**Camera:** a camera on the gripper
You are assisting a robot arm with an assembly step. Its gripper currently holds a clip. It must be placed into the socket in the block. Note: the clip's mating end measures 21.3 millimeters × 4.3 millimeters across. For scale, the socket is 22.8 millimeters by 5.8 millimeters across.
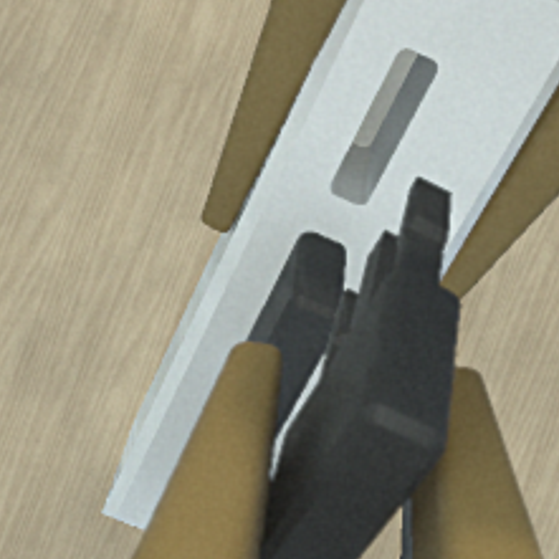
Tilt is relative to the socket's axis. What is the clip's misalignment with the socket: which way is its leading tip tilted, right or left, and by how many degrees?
Right, 6.3 degrees
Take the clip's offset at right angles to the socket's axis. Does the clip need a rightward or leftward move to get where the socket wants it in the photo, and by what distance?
Leftward, 1.6 mm
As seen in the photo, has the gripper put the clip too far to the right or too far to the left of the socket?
It has put it too far to the right.
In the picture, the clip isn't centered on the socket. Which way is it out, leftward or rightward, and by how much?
Rightward, 1.6 mm
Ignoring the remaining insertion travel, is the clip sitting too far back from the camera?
Yes.
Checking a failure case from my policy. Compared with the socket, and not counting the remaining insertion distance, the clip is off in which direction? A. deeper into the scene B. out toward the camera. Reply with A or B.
A
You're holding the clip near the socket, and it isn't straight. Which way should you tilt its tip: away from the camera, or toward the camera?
away
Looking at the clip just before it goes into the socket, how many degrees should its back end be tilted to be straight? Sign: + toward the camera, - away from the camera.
+5.3°
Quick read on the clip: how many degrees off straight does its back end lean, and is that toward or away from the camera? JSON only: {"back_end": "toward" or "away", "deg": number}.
{"back_end": "away", "deg": 5.3}
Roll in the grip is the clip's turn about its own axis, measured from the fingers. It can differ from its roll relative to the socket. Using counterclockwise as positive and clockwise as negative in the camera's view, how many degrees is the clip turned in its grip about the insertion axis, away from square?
-20.3°
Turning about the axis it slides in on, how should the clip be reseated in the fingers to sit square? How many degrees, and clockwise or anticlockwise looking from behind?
20.3 degrees anticlockwise
